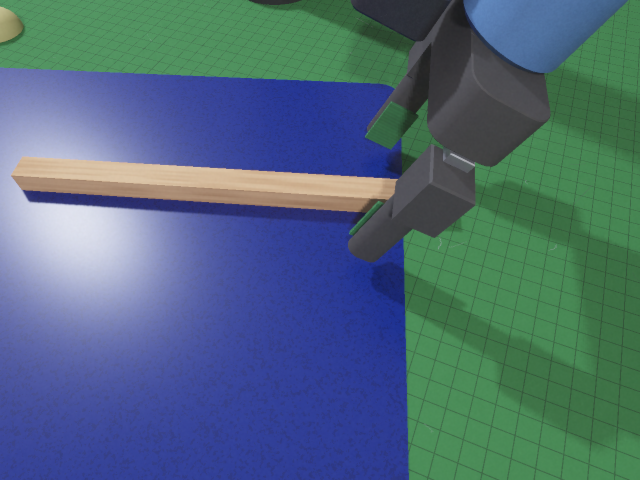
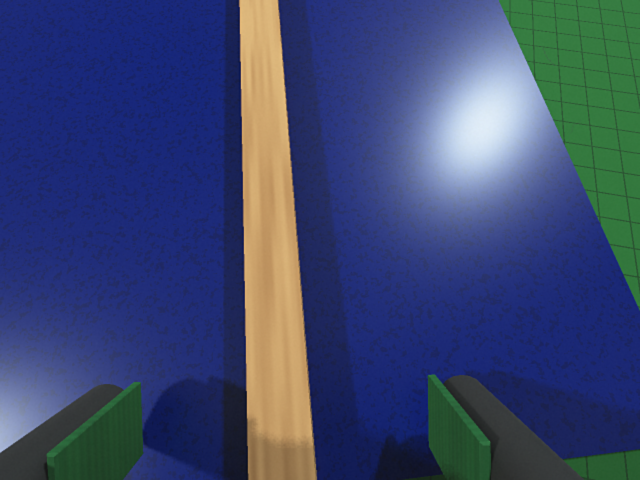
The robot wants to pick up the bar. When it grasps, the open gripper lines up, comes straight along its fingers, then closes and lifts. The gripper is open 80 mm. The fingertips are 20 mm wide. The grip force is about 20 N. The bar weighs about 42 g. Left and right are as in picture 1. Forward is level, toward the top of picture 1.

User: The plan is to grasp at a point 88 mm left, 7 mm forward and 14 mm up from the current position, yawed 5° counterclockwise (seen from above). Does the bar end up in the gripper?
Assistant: No.
